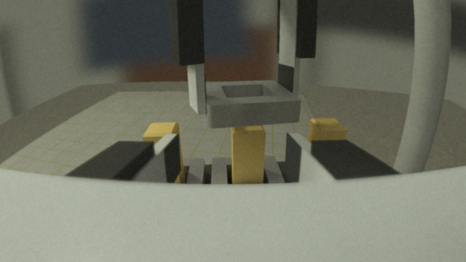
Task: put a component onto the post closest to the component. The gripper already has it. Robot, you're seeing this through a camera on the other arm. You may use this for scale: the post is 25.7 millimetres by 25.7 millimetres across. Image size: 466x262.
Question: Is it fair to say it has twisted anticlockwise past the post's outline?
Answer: Yes
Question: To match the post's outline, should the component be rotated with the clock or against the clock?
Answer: with
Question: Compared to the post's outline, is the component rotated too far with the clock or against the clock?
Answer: against
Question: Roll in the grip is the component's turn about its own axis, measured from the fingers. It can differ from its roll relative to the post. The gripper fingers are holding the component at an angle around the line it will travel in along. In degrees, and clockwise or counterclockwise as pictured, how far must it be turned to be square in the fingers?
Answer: 15 degrees, counterclockwise
